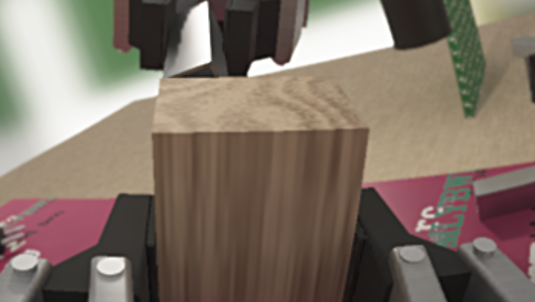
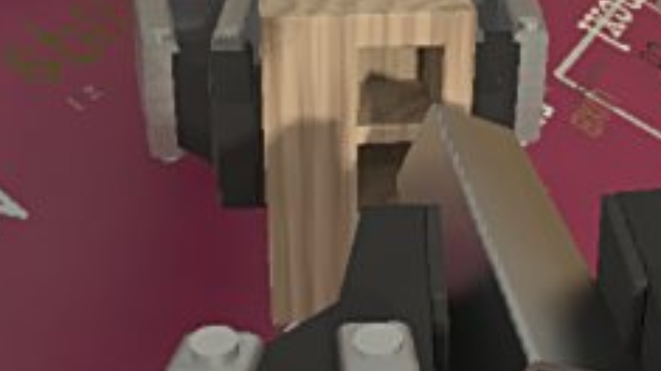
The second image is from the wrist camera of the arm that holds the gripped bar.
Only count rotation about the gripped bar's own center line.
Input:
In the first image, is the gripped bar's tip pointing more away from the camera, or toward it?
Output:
Toward
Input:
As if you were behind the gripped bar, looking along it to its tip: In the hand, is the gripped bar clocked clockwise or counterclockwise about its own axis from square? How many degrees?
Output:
26 degrees clockwise
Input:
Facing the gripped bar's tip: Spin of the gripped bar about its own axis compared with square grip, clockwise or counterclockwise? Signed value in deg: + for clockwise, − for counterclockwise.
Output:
-26
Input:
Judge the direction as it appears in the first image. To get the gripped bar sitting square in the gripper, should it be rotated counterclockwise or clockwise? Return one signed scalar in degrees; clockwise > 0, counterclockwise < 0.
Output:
26
